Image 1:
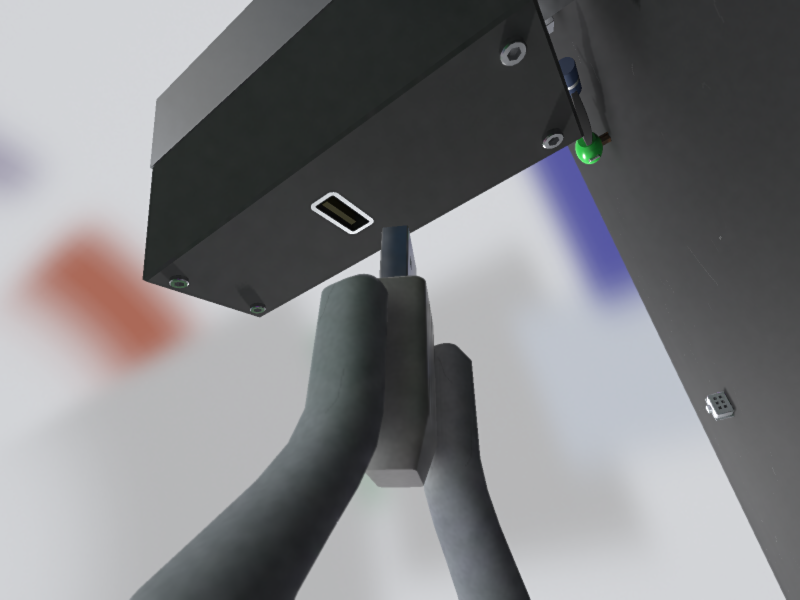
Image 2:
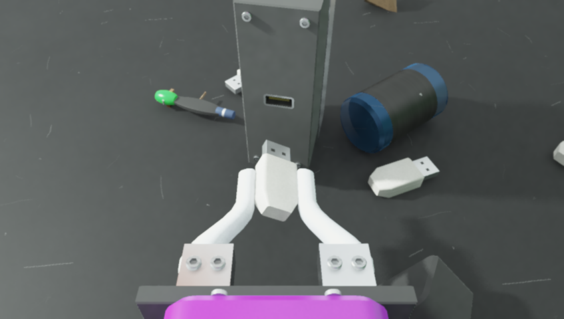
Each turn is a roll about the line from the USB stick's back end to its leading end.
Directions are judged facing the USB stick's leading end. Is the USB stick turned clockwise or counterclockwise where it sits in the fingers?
Counterclockwise
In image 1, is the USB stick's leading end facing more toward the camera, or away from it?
Away
